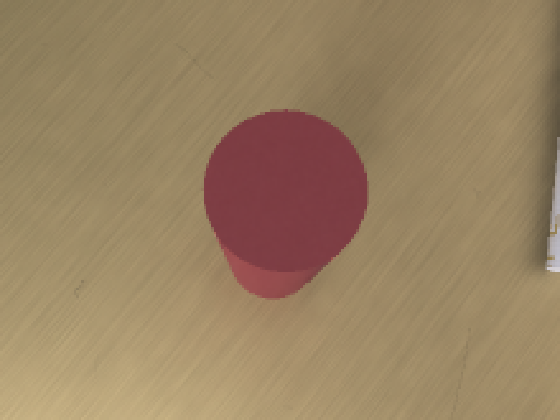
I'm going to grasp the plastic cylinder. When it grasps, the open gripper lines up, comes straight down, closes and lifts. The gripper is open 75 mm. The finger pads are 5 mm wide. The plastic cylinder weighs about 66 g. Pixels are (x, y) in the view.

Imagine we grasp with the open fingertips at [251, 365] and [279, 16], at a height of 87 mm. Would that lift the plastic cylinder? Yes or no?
Yes
